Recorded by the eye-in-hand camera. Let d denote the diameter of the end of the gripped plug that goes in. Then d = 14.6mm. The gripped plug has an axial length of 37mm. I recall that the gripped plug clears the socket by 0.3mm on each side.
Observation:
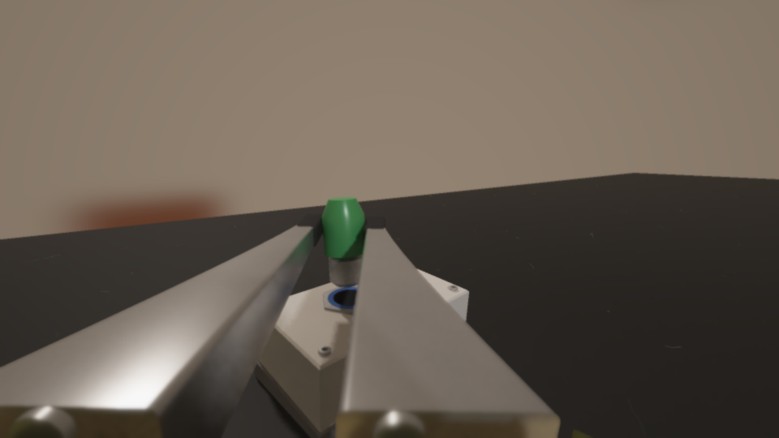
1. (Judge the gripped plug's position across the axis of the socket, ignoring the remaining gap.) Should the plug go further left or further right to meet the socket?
right
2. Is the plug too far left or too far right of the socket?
left
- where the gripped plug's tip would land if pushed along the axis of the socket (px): (347, 298)
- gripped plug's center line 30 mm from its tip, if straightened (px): (348, 216)
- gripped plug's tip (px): (347, 283)
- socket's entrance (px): (350, 297)
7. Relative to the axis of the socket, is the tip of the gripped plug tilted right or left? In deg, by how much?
right, 4 degrees
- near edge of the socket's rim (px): (350, 306)
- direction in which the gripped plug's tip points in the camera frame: [0.04, 0.99, 0.16]
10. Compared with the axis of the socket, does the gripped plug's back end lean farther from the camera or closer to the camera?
farther
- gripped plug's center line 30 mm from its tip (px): (343, 215)
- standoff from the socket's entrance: 7.4 mm
